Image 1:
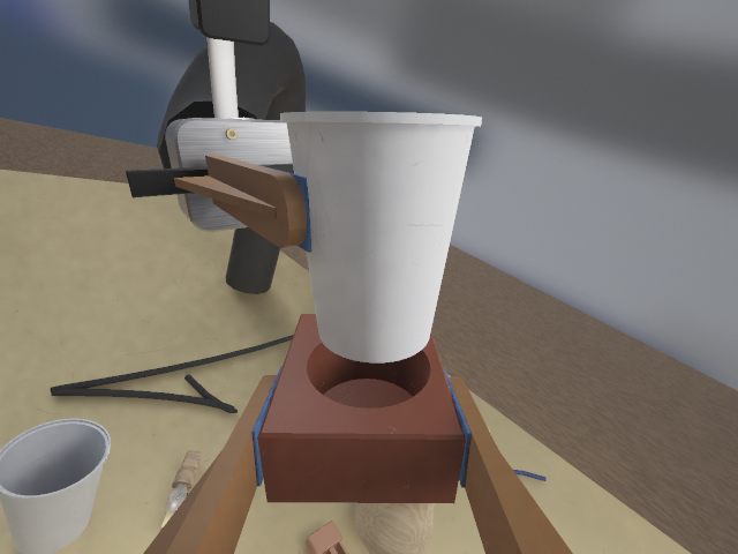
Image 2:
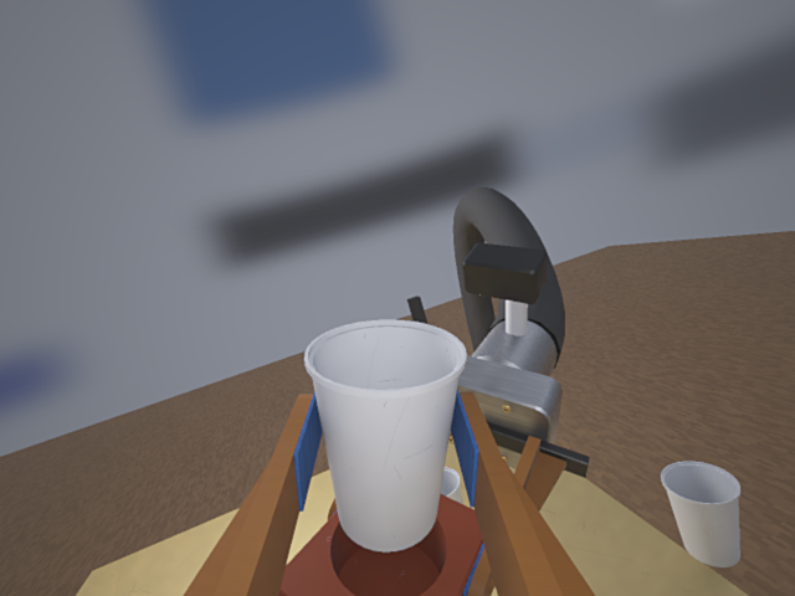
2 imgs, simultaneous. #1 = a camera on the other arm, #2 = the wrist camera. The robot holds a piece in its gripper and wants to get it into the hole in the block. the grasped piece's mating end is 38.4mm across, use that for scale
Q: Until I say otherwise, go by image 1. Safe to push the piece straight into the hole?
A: Yes. It's lined up and straight, so guide it straight in.
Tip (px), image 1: (374, 328)
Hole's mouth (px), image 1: (368, 362)
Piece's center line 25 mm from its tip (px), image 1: (376, 261)
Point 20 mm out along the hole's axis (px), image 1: (369, 315)
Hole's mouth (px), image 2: (388, 541)
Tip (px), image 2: (387, 504)
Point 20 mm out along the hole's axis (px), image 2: (388, 502)
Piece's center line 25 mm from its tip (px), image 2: (387, 452)
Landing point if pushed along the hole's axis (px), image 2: (388, 535)
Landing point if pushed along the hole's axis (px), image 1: (373, 365)
